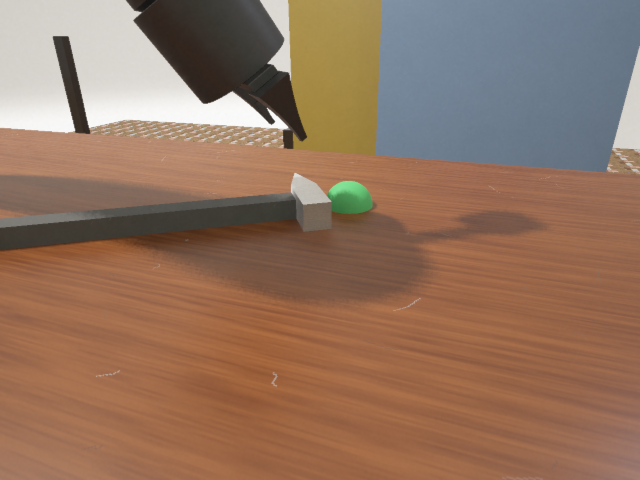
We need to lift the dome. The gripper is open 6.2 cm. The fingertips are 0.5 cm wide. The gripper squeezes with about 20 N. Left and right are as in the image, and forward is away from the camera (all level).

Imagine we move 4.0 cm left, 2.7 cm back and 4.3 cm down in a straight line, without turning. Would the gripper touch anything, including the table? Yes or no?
No
